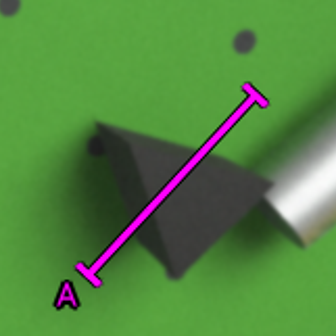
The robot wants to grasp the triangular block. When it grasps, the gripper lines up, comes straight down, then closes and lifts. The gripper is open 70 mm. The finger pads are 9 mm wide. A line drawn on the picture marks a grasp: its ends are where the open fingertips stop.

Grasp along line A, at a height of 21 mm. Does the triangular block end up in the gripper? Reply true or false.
true
